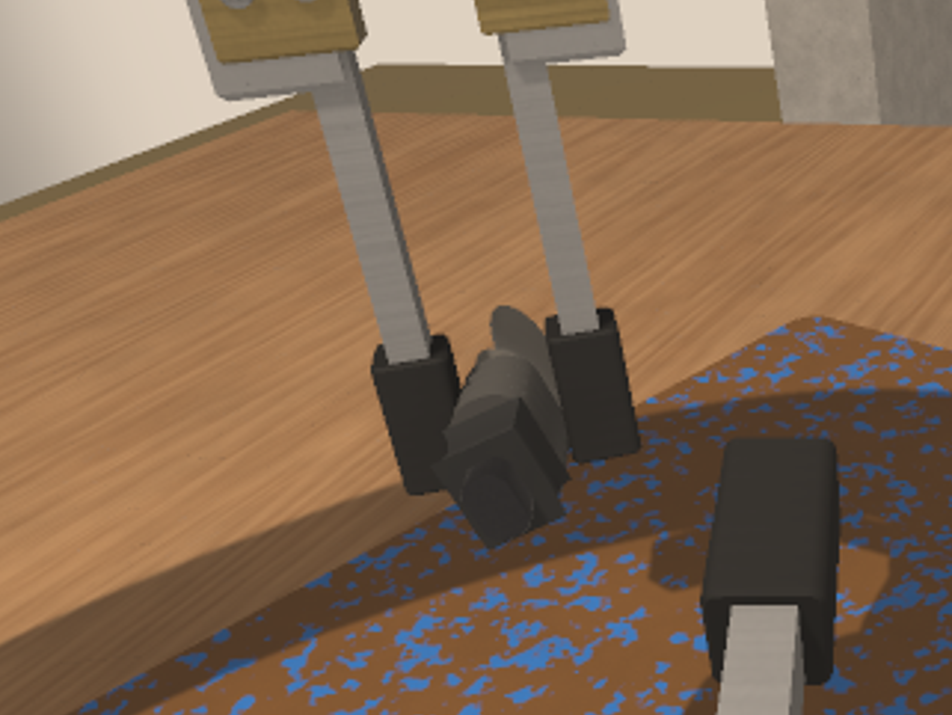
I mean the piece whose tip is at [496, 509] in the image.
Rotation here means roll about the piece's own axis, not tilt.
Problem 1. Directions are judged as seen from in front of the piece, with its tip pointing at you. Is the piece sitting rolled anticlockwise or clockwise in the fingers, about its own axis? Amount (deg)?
anticlockwise, 17°

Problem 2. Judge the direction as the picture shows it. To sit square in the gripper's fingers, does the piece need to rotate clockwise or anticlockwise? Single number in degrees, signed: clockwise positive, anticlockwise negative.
17

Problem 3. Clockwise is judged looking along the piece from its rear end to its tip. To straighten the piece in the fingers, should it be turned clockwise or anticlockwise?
anticlockwise
